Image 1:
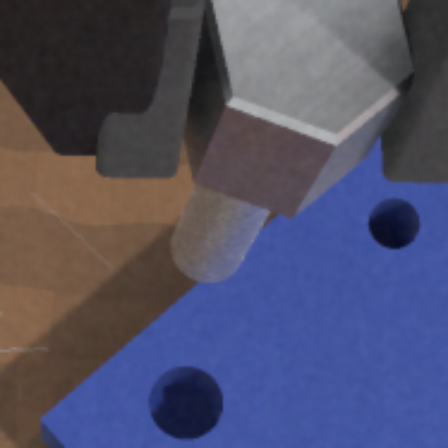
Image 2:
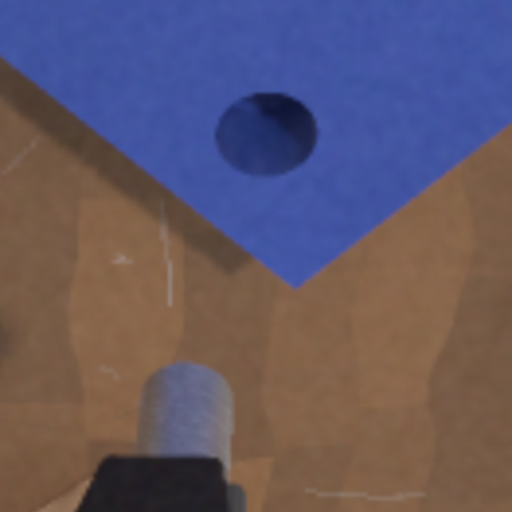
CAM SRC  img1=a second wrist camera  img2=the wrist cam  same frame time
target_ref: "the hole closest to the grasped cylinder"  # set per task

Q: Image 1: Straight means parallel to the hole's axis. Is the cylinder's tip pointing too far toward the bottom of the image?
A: Yes
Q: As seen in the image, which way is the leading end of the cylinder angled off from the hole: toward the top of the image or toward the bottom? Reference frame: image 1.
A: bottom
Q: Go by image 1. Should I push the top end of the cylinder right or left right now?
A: Left
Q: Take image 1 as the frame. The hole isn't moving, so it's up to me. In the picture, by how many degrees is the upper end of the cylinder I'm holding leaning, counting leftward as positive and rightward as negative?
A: -5°
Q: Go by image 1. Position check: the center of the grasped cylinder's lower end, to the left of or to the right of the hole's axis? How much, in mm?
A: left, 0.6 mm
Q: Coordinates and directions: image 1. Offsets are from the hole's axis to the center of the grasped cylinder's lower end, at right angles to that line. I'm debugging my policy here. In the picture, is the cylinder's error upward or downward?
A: Upward
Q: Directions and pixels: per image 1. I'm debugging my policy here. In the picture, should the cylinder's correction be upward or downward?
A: Downward
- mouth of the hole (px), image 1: (186, 402)
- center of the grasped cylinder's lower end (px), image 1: (207, 247)
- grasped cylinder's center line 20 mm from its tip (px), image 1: (254, 151)
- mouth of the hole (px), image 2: (266, 135)
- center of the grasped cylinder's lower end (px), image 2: (186, 400)
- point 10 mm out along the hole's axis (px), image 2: (276, 207)
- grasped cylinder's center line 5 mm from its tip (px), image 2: (183, 440)
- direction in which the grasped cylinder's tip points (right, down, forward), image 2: [-0.02, -0.66, 0.75]
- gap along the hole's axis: 32.0 mm
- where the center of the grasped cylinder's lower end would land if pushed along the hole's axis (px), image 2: (165, 148)
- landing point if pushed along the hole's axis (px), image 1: (180, 330)
